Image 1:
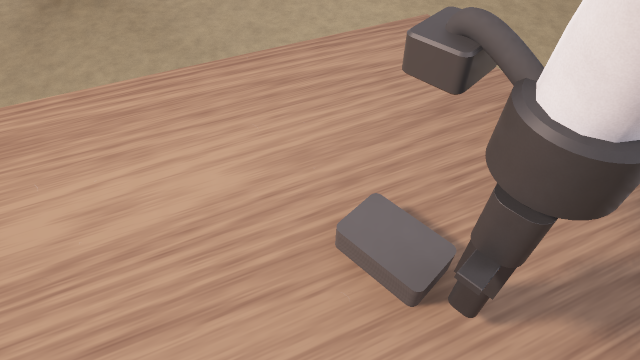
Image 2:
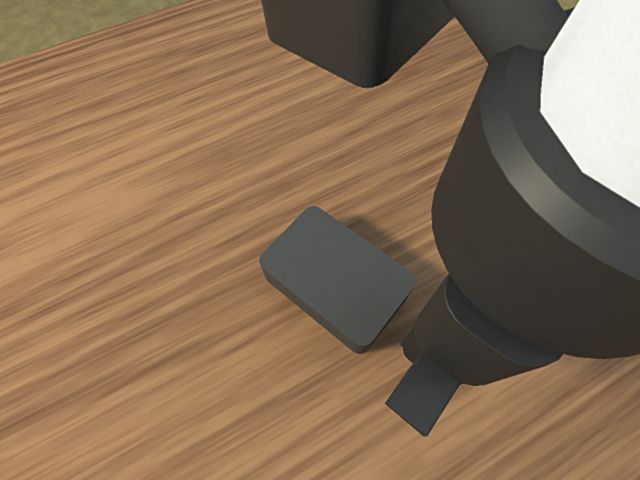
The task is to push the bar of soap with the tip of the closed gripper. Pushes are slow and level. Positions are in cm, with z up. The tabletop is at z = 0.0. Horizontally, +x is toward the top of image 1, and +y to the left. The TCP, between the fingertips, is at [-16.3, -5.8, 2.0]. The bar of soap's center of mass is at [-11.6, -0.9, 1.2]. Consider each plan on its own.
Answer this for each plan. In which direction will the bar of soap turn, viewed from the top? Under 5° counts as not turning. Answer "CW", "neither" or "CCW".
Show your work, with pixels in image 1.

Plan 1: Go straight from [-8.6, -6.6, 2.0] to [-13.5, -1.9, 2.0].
Center of mass: [392, 246]
Path: [456, 213] to [410, 262]
Looking along the push, its line passes 2.1 cm left of the center of mass.
Pushing on the left turns it clockwise.
Answer: CW

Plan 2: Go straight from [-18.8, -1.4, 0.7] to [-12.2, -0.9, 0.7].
Center of mass: [392, 246]
Path: [411, 337] to [393, 257]
The line of the push goes through the center of mass.
The fingertip meets that side 43° from head-on, so it slides along it, and the force ends up right of the center of mass.
That turns it counterclockwise.
Answer: CCW

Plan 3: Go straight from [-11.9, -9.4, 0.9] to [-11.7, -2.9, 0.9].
Center of mass: [392, 246]
Path: [495, 253] to [416, 251]
Looking along the push, its line passes 0.2 cm left of the center of mass.
The fingertip meets that side 38° from head-on, so it slides along it, and the force ends up left of the center of mass.
That turns it clockwise.
Answer: CW

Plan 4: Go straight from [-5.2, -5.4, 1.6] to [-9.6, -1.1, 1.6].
Center of mass: [392, 246]
Path: [433, 186] to [393, 224]
Looking along the push, its line passes 1.2 cm right of the center of mass.
Pushing on the right turns it counterclockwise.
Answer: CCW

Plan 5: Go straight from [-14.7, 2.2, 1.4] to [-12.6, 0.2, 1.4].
Center of mass: [392, 246]
Path: [357, 280] to [381, 257]
The line of the push goes through the center of mass.
That leaves almost no lever to turn it.
Answer: neither

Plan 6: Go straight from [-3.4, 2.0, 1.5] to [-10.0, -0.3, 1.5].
Center of mass: [392, 246]
Path: [353, 170] to [384, 228]
Looking along the push, its line passes 0.1 cm right of the center of mass.
That leaves almost no lever to turn it.
Answer: neither

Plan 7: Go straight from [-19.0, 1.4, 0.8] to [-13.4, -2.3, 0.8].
Center of mass: [392, 246]
Path: [372, 340] to [412, 269]
Looking along the push, its line passes 2.2 cm right of the center of mass.
Pushing on the right turns it counterclockwise.
Answer: CCW

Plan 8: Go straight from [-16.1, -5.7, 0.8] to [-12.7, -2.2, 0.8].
Center of mass: [392, 246]
Path: [462, 301] to [409, 261]
Looking along the push, its line passes 0.1 cm right of the center of mass.
That leaves almost no lever to turn it.
Answer: neither
